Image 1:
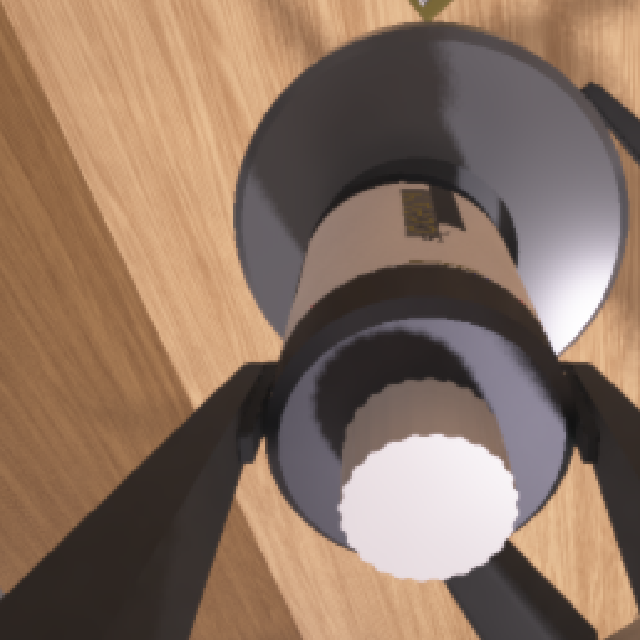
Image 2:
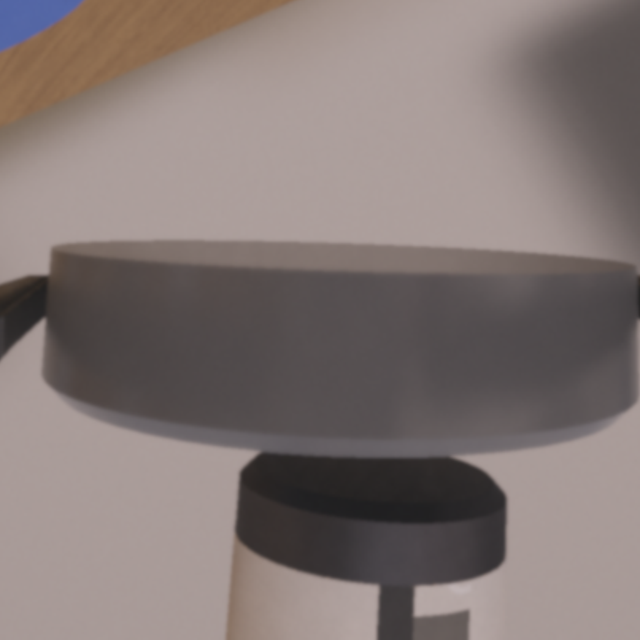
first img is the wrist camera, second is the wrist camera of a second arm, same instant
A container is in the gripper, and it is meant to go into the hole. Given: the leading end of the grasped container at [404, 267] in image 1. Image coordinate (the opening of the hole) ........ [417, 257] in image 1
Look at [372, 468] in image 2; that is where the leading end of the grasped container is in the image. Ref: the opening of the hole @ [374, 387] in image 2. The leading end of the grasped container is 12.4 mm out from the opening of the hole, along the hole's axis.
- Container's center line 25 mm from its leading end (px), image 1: [410, 319]
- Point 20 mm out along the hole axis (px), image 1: [417, 293]
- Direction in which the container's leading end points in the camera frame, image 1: [-0.05, -0.36, 0.93]
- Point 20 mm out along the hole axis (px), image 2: [371, 529]
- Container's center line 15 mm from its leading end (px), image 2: [366, 575]
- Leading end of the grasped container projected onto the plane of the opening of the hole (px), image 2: [374, 383]
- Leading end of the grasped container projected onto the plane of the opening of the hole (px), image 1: [405, 246]
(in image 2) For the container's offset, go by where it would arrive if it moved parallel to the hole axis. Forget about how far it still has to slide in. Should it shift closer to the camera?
Yes
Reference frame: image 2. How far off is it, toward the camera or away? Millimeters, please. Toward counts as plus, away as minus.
-4 mm
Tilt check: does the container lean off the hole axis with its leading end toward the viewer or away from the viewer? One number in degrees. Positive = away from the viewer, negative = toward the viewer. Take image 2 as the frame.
2
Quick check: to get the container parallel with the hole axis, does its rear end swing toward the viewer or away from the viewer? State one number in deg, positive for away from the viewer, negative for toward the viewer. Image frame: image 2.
2
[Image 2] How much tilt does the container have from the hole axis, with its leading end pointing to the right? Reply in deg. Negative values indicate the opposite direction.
2
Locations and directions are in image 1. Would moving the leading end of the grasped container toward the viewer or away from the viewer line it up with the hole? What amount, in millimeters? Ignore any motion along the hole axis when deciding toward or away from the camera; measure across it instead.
2 mm away
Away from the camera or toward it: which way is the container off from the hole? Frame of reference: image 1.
toward
